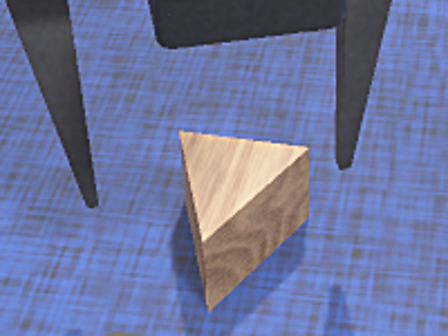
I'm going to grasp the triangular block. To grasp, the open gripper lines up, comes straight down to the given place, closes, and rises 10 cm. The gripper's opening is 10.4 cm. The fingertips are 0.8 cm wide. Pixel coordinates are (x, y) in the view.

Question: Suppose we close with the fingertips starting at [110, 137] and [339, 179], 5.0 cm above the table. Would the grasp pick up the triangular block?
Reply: No.
